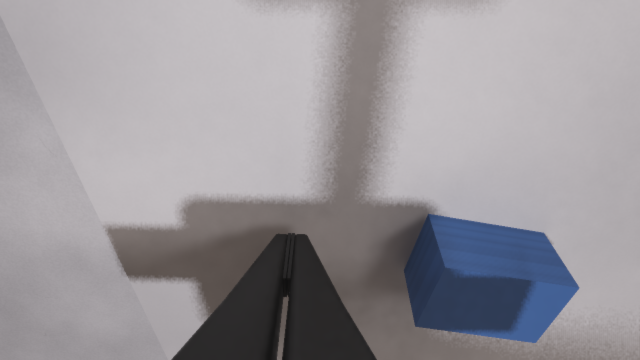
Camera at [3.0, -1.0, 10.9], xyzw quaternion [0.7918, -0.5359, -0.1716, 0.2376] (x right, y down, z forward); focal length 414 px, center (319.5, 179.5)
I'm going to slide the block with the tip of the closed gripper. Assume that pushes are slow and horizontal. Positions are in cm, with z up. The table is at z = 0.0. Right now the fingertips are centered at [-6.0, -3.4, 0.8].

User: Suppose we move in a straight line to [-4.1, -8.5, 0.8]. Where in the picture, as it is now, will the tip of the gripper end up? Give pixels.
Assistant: [458, 247]

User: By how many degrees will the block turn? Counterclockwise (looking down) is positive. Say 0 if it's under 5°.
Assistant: -17
